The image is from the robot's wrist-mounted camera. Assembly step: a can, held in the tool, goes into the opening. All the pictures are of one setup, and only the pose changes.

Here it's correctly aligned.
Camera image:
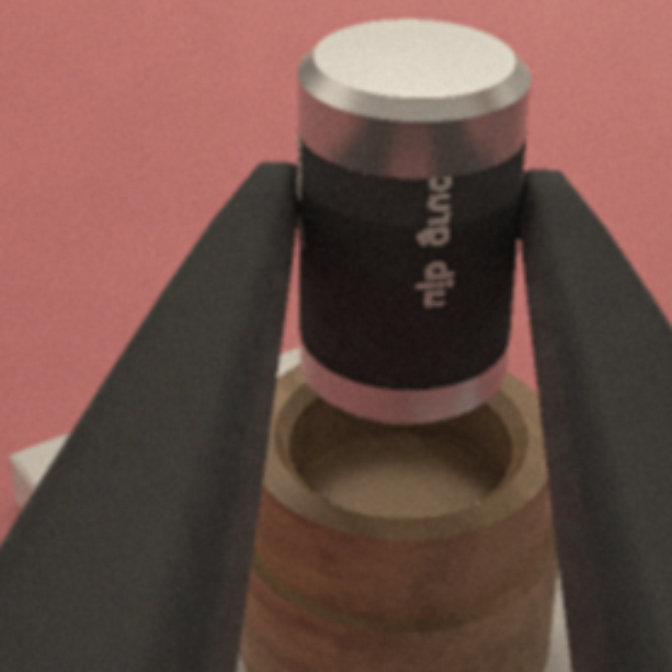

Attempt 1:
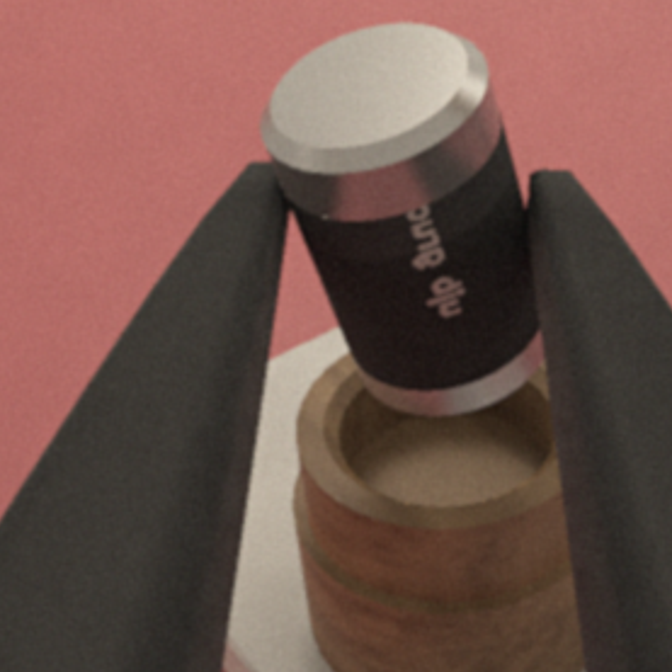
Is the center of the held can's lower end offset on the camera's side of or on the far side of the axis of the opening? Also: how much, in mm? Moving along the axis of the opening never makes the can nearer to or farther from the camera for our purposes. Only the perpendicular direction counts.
0.0 mm
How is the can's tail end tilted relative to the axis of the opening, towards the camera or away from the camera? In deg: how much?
7 degrees towards
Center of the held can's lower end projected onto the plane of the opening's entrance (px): (461, 415)

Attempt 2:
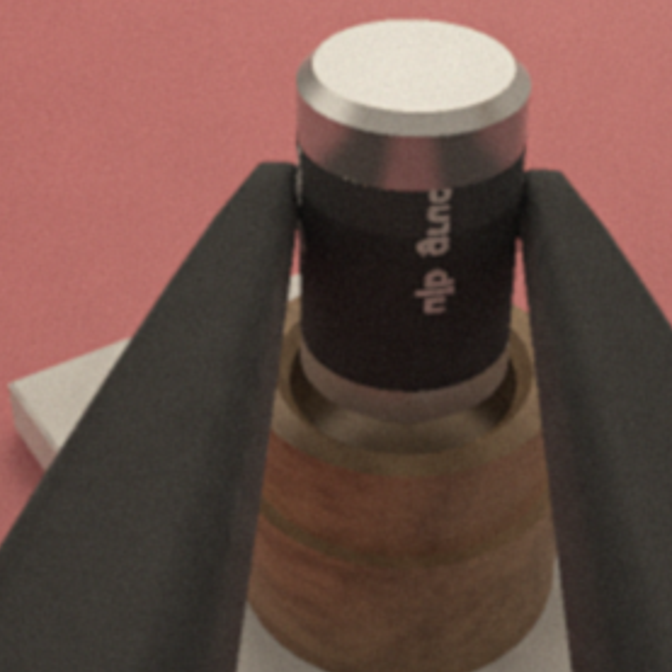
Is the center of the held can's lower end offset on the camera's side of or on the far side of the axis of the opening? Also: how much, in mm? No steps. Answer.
0.0 mm
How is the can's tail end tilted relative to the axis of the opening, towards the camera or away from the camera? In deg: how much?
0 degrees
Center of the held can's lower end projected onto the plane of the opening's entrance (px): (404, 364)

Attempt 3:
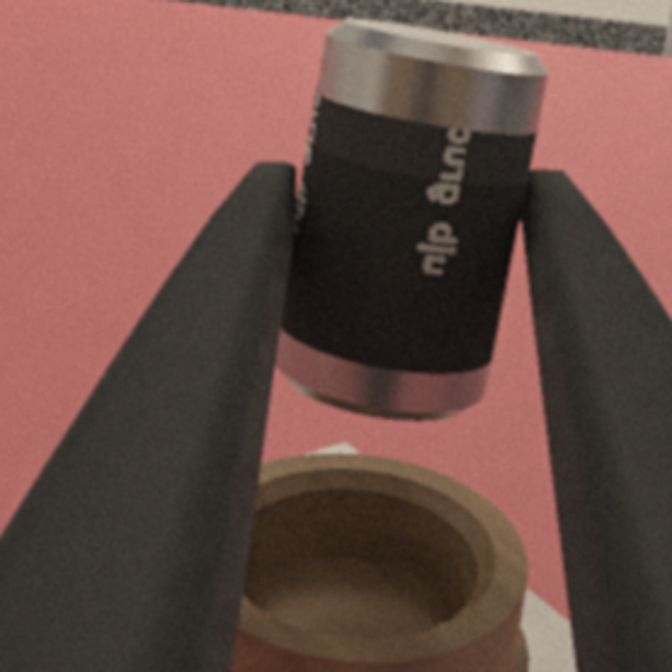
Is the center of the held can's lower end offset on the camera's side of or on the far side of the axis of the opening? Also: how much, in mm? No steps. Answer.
12.7 mm to the far side
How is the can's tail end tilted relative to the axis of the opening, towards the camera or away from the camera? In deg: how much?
10 degrees away
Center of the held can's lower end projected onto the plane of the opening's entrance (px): (365, 490)

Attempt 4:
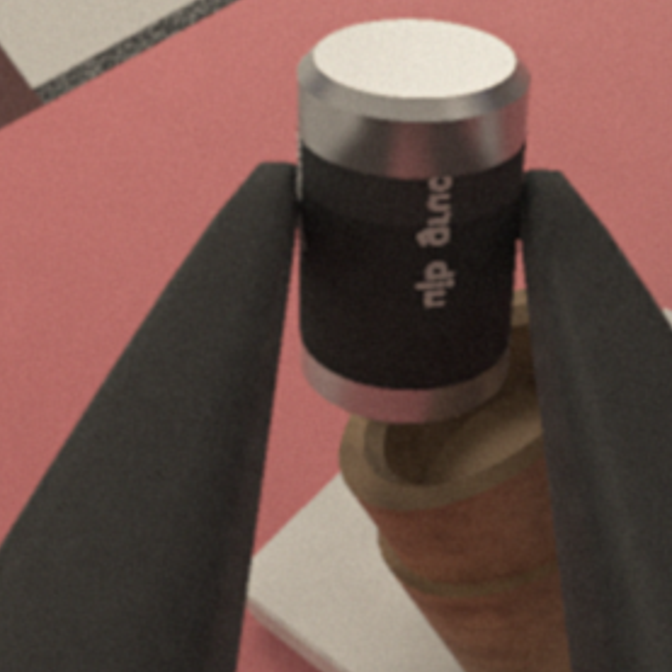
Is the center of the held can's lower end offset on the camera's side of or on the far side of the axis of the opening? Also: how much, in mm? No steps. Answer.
2.9 mm to the far side
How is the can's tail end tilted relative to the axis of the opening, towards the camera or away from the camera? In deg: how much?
12 degrees towards
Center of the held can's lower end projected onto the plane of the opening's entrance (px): (429, 407)

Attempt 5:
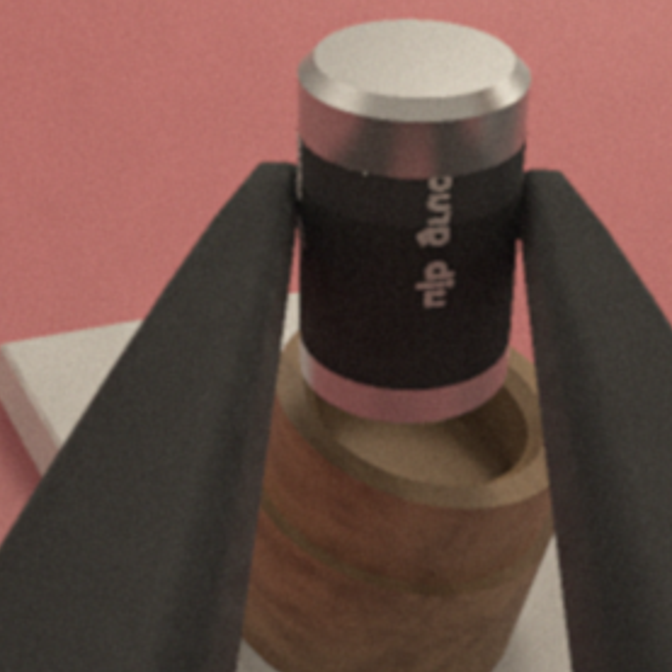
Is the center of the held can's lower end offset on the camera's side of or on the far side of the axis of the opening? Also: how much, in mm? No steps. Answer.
5.8 mm to the camera's side
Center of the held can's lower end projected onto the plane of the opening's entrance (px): (389, 413)

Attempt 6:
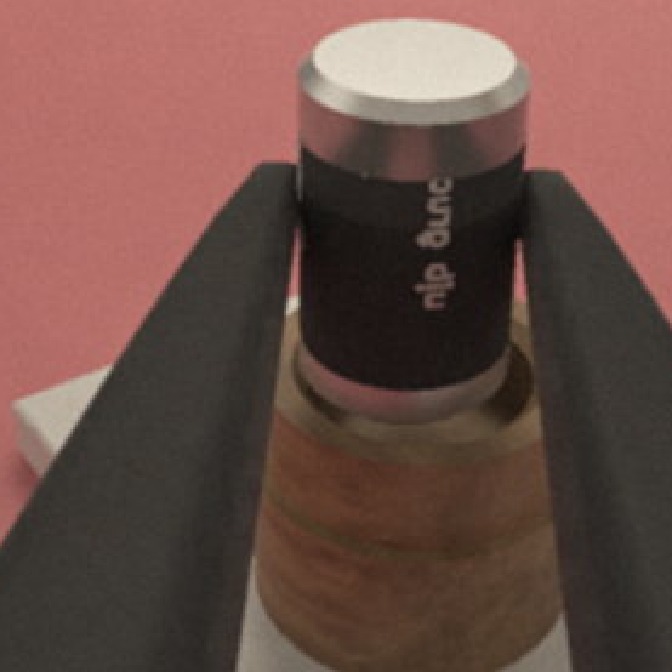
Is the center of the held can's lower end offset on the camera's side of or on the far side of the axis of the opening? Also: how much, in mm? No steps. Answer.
1.9 mm to the camera's side
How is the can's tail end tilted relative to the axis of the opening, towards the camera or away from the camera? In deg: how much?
0 degrees
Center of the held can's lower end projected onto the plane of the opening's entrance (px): (403, 369)

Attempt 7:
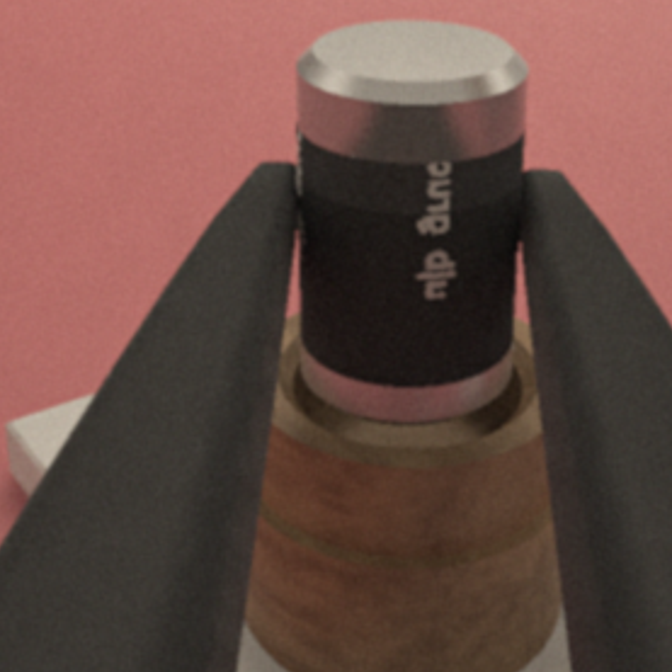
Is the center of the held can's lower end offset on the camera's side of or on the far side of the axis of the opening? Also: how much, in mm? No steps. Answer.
2.3 mm to the camera's side
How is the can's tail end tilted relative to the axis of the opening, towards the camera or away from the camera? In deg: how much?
2 degrees away
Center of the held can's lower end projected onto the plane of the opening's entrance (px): (405, 379)
